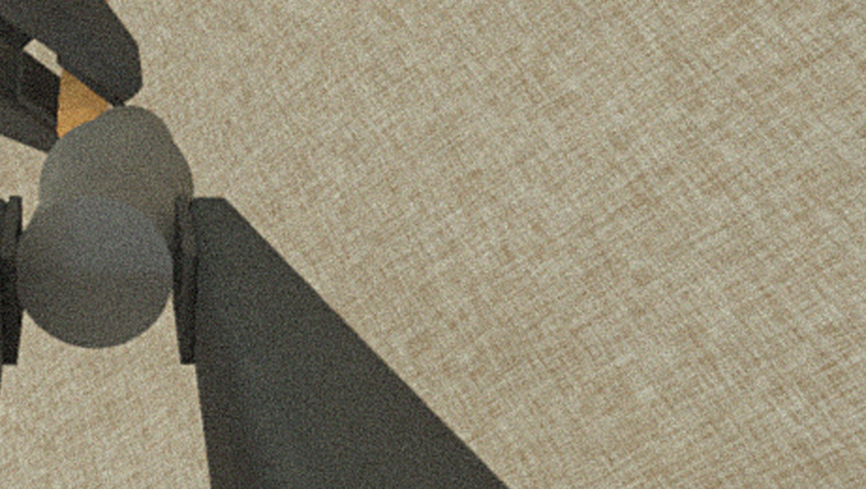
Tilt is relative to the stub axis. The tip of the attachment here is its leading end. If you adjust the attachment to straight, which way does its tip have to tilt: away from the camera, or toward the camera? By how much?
Toward the camera, 23 degrees
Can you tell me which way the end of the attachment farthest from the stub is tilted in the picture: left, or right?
Left
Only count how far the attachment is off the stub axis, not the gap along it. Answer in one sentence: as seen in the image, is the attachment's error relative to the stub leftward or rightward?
Its error is rightward.
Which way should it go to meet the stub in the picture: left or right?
Left
